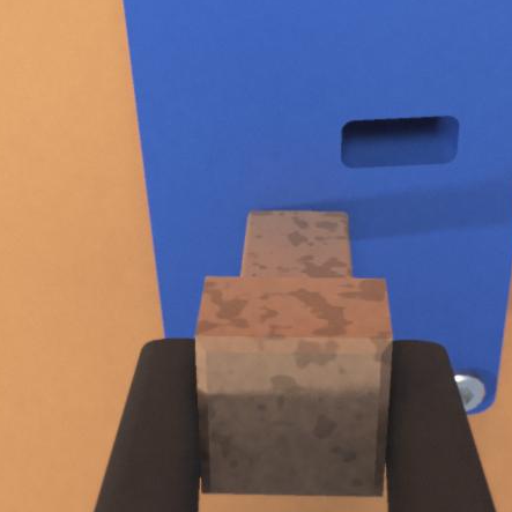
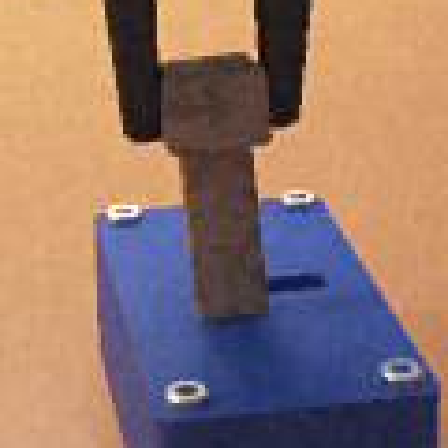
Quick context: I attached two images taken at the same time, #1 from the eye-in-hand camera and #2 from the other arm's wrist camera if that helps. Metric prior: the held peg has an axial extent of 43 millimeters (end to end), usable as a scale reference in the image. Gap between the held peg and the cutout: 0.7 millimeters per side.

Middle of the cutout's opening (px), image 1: [399, 142]
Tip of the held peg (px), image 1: [297, 229]
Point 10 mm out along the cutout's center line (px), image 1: [410, 187]
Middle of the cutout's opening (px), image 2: [287, 283]
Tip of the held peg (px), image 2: [231, 311]
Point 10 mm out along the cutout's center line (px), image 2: [287, 231]
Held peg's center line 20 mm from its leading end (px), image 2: [219, 197]
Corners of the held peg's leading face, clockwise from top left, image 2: [194, 312], [264, 302], [269, 310], [198, 320]
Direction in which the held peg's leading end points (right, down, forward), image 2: [0.10, 0.98, 0.16]
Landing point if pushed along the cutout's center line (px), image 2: [231, 316]
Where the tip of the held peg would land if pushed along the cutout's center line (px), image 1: [297, 225]
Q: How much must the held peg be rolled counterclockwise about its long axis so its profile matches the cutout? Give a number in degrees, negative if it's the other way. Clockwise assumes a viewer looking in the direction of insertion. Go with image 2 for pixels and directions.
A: 2
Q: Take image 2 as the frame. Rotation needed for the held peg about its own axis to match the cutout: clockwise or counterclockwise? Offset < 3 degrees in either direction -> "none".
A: none
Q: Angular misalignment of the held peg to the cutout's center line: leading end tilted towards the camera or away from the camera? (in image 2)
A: Towards
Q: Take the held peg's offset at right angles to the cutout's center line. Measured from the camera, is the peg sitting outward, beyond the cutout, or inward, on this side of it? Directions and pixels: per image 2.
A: Inward
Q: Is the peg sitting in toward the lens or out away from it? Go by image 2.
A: in
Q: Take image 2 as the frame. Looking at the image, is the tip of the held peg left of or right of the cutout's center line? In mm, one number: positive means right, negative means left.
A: -9.8
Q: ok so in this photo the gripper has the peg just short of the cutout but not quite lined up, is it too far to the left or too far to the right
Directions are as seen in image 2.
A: too far to the left
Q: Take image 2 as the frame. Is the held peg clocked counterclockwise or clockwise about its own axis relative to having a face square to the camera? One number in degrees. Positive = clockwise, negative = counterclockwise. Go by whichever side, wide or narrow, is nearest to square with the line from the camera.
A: -7
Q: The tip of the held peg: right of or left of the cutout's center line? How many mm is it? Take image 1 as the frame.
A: 13.6 mm left
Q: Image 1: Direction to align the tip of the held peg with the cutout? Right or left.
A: Right
